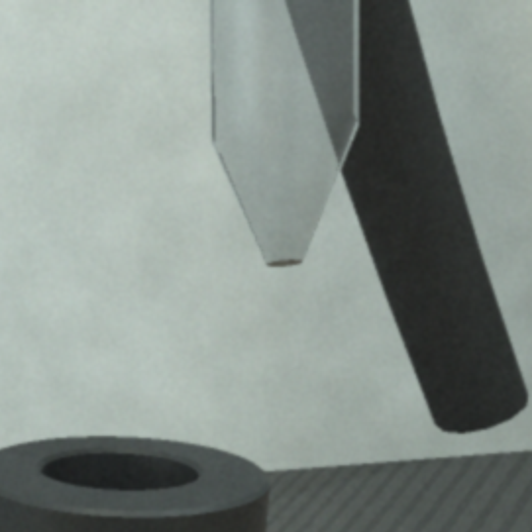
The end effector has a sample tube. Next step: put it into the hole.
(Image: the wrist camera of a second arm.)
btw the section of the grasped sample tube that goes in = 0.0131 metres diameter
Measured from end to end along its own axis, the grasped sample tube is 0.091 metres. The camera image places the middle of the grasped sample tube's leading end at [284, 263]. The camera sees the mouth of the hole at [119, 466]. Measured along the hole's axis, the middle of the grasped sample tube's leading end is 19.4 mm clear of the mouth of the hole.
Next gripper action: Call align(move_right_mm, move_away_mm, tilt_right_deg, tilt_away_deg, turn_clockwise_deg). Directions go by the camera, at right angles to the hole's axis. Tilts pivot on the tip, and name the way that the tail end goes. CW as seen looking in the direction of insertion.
align(-14.3, -4.7, 4, -11, 0)
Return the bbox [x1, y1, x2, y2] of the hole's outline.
[41, 448, 199, 489]
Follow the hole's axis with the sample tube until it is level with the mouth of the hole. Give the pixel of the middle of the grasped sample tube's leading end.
[266, 464]
